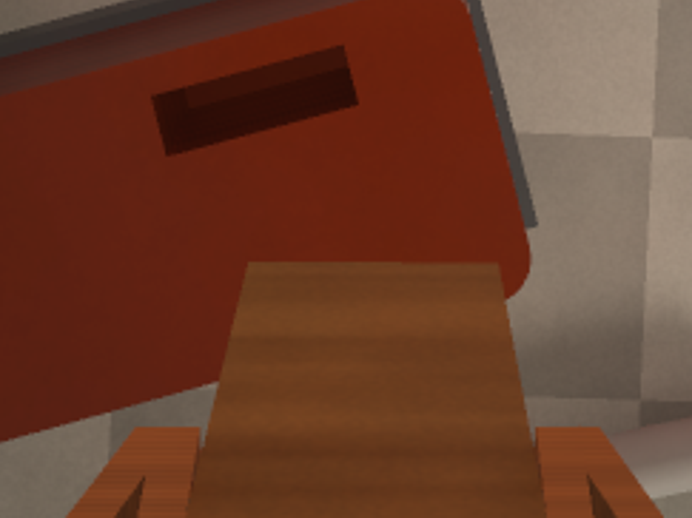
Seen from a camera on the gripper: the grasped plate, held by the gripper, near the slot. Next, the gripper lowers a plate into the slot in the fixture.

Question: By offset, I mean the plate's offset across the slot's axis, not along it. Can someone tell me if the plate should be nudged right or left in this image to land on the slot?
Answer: It should be nudged left.

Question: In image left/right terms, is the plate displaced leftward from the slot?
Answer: No

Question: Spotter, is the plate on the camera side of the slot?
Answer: No

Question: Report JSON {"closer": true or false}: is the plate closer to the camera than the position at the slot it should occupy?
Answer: {"closer": false}

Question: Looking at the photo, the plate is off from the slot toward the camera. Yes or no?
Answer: No

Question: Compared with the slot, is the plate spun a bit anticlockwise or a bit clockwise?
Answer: clockwise

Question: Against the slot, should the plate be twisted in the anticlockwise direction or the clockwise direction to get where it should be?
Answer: anticlockwise

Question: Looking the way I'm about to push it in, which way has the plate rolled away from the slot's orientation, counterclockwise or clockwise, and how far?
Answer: Clockwise, 16°.
